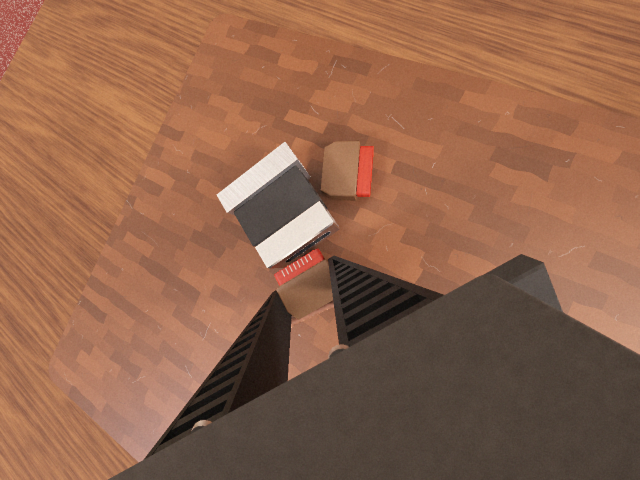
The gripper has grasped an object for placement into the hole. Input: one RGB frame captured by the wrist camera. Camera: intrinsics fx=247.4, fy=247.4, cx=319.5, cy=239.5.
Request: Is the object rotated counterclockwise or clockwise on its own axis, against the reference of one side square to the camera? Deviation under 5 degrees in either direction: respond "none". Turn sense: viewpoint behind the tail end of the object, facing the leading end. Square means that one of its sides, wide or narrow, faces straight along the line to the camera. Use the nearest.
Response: Counterclockwise
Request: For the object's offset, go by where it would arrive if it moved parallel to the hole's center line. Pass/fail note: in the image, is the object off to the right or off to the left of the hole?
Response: Off to the left
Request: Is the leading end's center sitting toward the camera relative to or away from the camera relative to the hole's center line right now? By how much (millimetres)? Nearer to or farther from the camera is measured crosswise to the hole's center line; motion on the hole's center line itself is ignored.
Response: Unclear from this view: somewhere between 2.0 mm toward and 9.0 mm away. I'd look again from closer, or from another side.
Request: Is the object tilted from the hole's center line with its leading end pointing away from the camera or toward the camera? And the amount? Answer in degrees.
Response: Toward, 1 degree
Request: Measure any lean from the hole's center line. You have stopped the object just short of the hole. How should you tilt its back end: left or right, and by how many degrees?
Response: Right, 3°
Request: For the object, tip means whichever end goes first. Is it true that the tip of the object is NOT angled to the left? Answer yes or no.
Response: yes
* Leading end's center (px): [296, 261]
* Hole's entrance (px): [307, 247]
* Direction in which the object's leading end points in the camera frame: [-0.49, -0.85, 0.20]
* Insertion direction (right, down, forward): [-0.54, -0.82, 0.21]
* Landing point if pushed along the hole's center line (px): [293, 257]
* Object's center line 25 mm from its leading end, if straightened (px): [321, 302]
